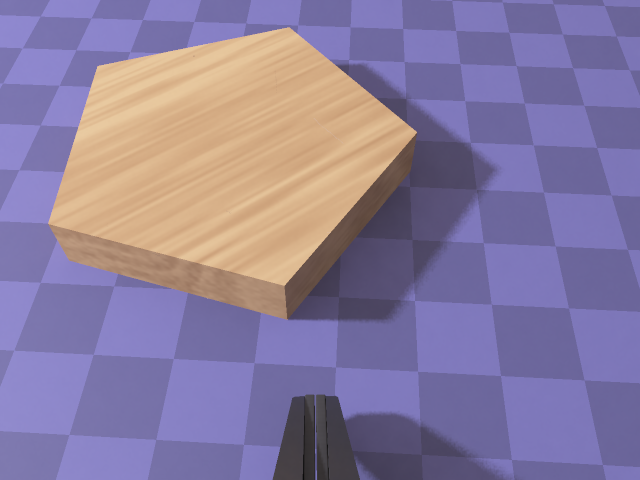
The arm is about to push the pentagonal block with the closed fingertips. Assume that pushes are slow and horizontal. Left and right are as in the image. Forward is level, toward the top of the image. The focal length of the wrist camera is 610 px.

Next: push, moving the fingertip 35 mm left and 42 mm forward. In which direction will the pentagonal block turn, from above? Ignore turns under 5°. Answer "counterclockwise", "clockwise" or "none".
clockwise
